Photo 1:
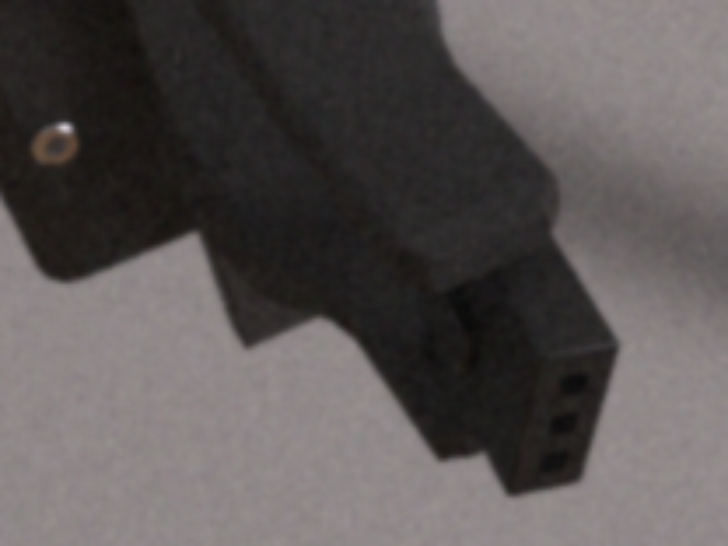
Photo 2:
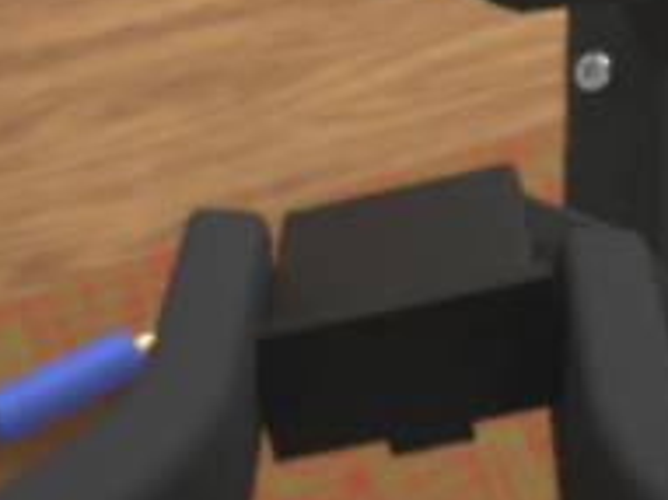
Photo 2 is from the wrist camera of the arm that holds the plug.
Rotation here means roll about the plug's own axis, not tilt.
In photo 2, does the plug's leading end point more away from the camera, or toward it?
away
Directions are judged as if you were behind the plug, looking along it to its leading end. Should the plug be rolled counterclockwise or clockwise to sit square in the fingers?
clockwise
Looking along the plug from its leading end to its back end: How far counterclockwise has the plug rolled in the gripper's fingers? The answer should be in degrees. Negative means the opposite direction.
-16
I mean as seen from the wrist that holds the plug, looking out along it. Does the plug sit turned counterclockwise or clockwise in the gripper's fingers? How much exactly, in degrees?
counterclockwise, 16°
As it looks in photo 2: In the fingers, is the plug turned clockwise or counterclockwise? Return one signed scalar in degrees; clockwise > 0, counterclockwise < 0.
-16
